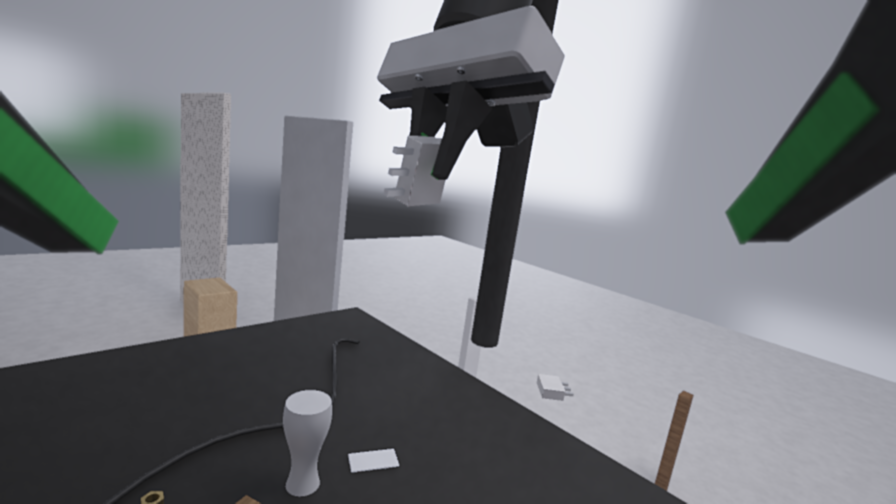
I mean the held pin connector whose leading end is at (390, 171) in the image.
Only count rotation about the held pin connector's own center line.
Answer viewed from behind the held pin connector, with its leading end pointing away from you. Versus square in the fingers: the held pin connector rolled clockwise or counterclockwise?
Counterclockwise
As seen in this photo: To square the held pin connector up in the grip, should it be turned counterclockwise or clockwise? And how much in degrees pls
Counterclockwise, 19°
